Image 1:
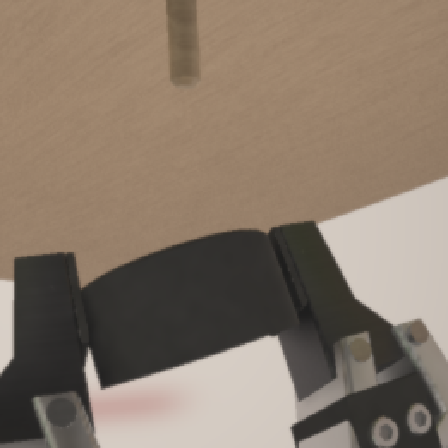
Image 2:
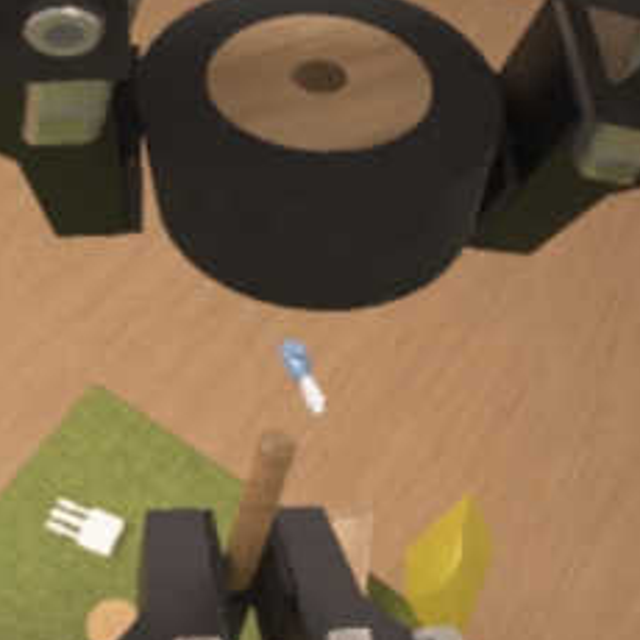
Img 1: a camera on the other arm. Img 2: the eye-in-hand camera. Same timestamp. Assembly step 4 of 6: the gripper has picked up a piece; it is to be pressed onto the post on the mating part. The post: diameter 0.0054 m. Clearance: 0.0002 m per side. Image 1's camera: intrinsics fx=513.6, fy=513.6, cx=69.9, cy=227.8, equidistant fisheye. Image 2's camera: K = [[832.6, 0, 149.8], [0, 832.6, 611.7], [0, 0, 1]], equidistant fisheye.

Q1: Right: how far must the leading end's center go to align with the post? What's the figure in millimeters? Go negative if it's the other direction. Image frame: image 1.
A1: 2.9
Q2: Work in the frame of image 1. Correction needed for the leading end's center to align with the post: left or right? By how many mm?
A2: 2.9 mm right
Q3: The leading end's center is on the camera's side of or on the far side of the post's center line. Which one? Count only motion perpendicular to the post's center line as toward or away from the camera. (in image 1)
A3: far side
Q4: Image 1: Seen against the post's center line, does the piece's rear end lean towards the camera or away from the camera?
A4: towards
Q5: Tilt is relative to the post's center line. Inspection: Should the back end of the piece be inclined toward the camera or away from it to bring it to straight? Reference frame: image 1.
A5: The back end should be inclined 15° away from the camera.
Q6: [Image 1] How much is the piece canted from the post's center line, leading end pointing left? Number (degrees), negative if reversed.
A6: 19
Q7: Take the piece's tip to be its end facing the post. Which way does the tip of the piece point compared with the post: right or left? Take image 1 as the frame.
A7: Left
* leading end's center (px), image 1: [171, 268]
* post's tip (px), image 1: [185, 87]
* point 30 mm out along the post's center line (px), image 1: [188, 264]
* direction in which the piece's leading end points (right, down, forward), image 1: [-0.27, -0.91, 0.31]
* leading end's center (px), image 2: [315, 188]
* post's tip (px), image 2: [279, 437]
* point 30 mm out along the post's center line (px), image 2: [336, 249]
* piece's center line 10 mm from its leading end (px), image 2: [317, 129]
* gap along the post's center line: 31.6 mm
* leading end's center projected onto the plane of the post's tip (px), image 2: [264, 380]
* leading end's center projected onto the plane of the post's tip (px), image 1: [170, 103]
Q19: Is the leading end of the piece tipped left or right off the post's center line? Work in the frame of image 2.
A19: right
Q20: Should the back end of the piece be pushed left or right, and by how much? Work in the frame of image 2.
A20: Right, 7°
